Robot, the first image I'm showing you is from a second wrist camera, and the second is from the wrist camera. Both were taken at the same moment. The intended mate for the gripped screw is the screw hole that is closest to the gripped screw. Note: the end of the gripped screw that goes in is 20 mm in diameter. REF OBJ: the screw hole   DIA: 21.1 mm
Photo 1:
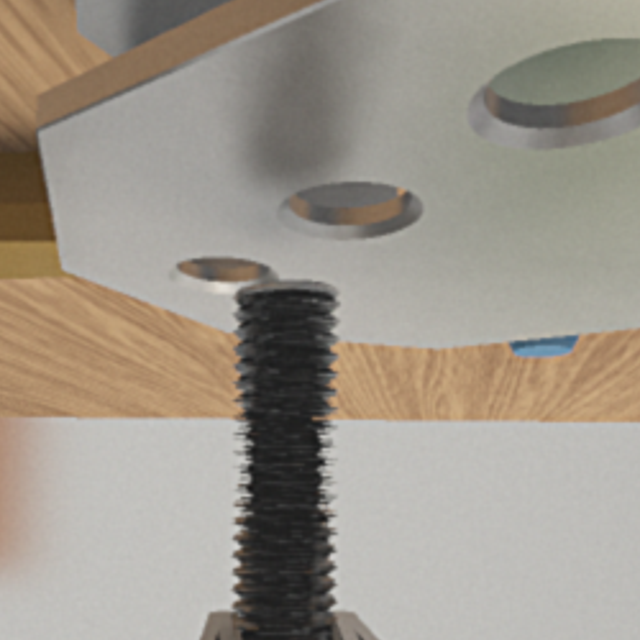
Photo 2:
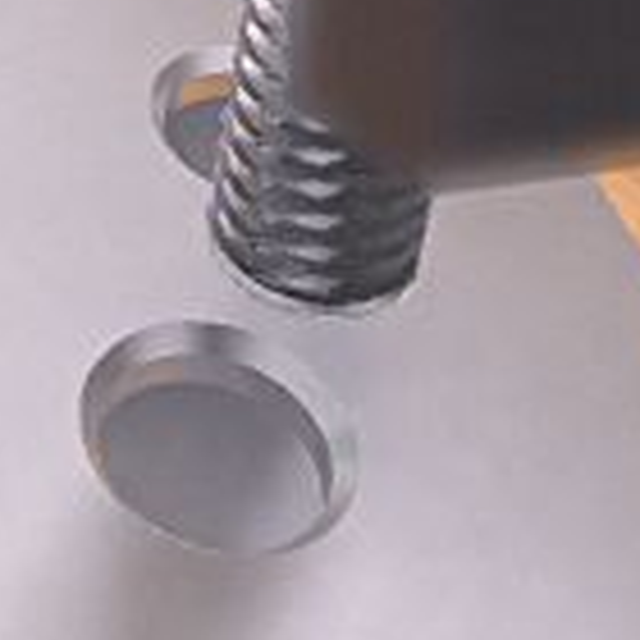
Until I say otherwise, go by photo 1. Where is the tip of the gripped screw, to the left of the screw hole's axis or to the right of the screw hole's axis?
Left
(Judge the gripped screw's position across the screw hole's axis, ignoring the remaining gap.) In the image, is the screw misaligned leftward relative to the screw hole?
Yes
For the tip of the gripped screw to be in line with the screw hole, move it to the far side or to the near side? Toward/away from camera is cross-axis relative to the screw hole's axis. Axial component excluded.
Near side
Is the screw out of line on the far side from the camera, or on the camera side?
On the far side from the camera, 6.6 mm.
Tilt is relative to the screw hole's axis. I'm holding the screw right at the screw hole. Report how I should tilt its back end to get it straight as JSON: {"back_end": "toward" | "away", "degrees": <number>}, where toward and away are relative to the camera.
{"back_end": "toward", "degrees": 5}
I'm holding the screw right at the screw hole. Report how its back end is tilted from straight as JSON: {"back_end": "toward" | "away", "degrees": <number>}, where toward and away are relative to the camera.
{"back_end": "away", "degrees": 5}
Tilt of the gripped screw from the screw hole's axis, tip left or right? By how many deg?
2° left
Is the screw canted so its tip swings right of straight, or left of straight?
Left
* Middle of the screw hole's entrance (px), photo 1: (348, 213)
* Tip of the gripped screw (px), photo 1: (286, 291)
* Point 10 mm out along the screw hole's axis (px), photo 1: (346, 269)
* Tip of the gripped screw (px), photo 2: (310, 248)
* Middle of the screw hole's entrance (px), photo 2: (220, 431)
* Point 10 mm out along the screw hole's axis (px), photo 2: (246, 345)
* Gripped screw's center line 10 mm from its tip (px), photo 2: (329, 156)
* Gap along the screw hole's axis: 12.0 mm
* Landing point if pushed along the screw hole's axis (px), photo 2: (279, 347)
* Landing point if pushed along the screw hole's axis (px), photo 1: (289, 228)
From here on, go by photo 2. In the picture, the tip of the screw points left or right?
right
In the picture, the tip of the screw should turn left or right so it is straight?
left
